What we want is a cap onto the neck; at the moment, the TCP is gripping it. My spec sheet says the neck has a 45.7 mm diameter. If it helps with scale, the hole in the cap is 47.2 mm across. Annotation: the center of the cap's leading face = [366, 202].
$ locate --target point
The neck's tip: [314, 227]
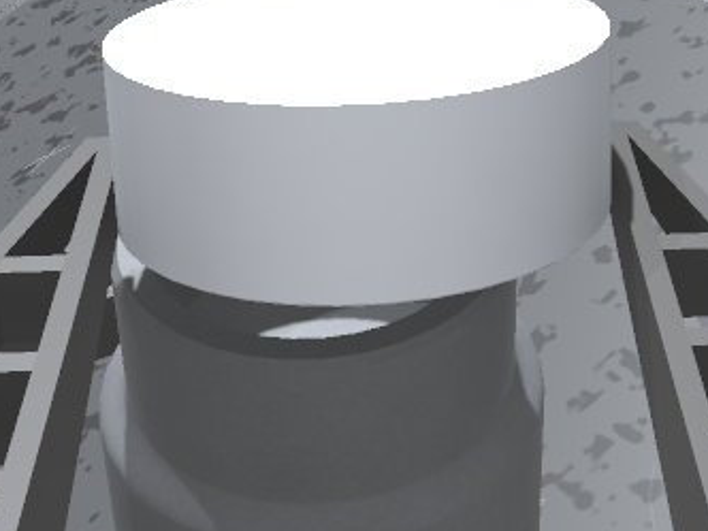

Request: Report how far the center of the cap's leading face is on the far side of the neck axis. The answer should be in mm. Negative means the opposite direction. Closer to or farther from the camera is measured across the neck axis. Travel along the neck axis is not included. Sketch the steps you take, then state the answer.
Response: Leading end at [366, 202], neck at [314, 227]
Gap along the axis ≈ 8.9 mm
Pushed straight on, it lands at [368, 269]
Its miss has a component of 45.2 px towards the camera
Scale that way ≈ 5.6 px/mm
Offset = 45.2 / 5.6 = 8.1 mm
So: -8.1
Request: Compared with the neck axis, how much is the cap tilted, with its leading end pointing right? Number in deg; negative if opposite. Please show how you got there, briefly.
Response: Leading end at [366, 202]
10 mm back along its center line: [362, 112]
If it were straight, that would be at [363, 123]
The difference has a component of 0.5 px left
At about 9.7 px/mm, that's 0.5 / 9.7 = 0.1 mm
Its rear end leans asin(0.1 / 10) = 1° that way, so its leading end points right
So: 1
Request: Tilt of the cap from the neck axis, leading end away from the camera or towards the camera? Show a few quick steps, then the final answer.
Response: If it were straight, the cap would be seen about 54° from end-on
It's seen about 69° from end-on
Its rear end leans 69 - 54 = 15° away from the camera, so its leading end points towards the camera
So: Towards
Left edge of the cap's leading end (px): [119, 217]
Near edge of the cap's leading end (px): [375, 306]
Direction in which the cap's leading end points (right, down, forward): [0.03, 0.97, 0.26]
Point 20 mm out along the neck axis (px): [306, 76]
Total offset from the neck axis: 9.9 mm
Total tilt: 15 degrees
